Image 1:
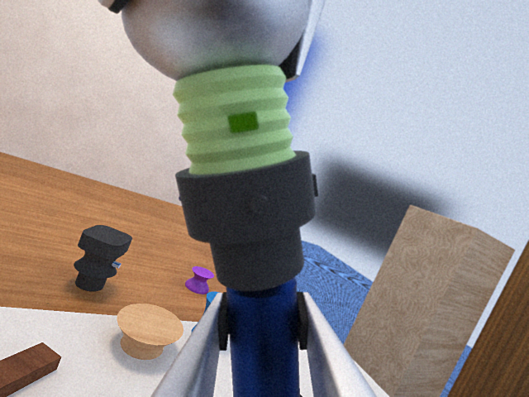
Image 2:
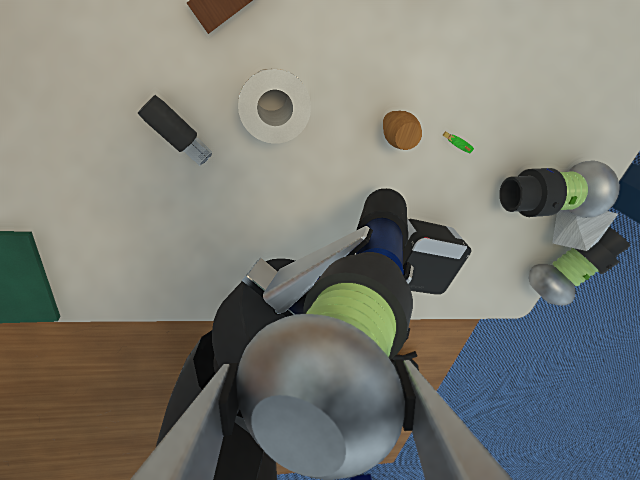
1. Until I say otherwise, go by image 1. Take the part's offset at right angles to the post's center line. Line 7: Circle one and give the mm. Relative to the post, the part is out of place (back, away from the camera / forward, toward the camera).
Forward, toward the camera, 2.6 mm
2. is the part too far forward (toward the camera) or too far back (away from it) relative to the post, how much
too far forward, 2.6 mm
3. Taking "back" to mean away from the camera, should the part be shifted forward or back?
back
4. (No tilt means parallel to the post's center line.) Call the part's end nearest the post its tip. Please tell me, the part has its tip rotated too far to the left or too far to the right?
Too far to the right.
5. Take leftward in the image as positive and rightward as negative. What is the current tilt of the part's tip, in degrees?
-6°
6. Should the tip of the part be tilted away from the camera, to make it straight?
No
